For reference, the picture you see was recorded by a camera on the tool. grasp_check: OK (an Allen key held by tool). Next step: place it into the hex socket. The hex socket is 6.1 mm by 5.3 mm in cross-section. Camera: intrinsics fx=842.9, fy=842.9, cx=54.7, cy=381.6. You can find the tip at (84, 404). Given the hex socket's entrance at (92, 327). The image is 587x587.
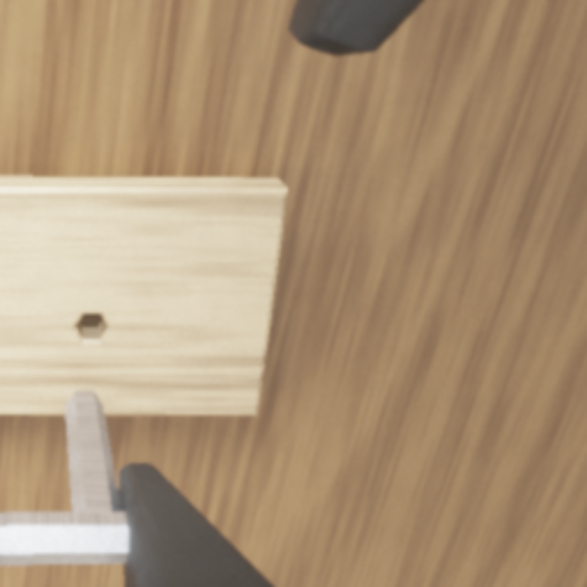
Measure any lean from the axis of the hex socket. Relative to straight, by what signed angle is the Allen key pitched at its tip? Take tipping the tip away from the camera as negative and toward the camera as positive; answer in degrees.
-5°
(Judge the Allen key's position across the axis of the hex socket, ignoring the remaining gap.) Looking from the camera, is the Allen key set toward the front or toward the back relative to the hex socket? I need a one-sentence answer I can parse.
It is set toward the front.
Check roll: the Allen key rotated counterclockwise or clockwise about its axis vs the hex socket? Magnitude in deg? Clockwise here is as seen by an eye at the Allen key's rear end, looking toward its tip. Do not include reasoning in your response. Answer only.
0 degrees
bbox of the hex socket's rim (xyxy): [76, 314, 107, 340]
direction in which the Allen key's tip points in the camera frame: [-0.02, -0.38, 0.92]
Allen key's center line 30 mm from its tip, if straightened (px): (93, 528)
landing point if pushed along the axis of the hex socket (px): (77, 314)
